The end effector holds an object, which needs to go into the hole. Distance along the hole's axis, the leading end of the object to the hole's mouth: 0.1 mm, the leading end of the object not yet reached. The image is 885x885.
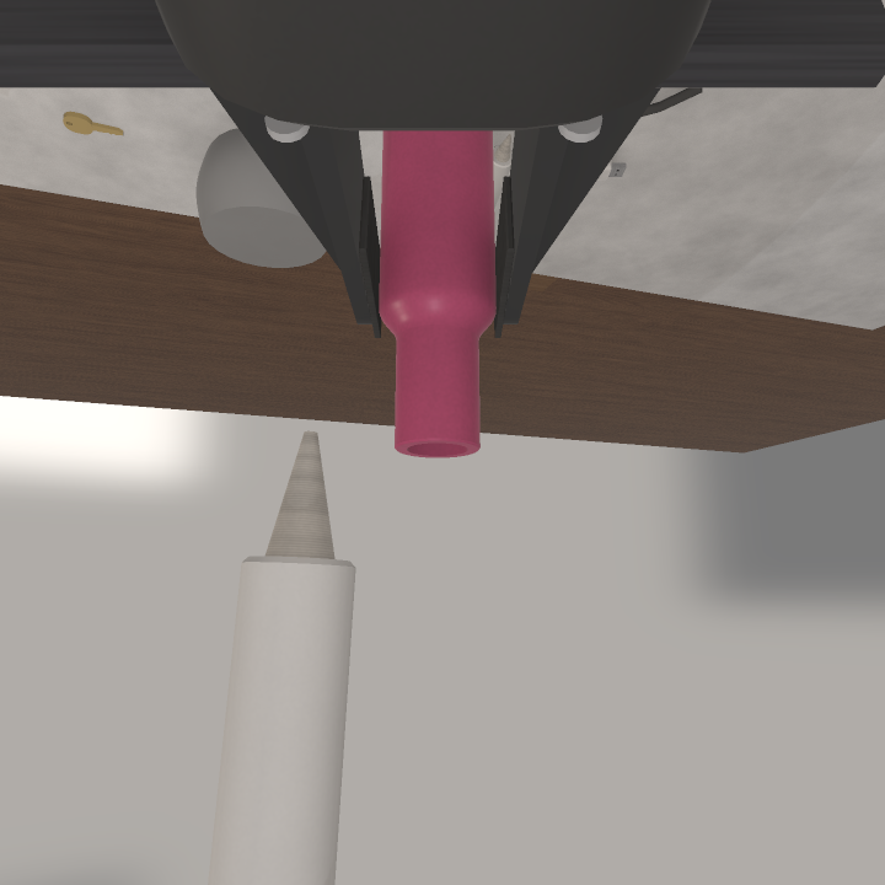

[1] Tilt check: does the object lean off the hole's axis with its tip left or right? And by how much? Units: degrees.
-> 2 degrees right
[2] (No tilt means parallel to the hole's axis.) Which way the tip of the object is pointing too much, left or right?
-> It points too much to the right.
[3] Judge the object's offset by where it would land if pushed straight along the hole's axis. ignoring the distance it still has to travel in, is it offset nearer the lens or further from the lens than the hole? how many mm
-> nearer the lens, 13.0 mm
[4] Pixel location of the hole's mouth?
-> [437, 449]
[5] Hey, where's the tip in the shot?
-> [310, 432]
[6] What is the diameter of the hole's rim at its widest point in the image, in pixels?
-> 61
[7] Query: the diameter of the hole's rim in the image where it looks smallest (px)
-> 13
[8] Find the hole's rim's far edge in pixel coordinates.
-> [434, 455]
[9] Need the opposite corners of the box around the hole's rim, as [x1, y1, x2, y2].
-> [406, 443, 467, 455]
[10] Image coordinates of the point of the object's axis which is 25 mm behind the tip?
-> [298, 574]
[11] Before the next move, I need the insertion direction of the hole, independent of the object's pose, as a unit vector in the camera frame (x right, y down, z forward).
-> [0.00, -0.98, 0.22]
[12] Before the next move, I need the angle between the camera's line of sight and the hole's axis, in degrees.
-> 78
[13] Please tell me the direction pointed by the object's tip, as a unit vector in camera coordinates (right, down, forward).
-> [0.04, -0.97, 0.22]
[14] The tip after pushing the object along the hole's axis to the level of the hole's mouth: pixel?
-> [310, 431]
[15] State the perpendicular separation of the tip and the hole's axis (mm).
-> 27.4
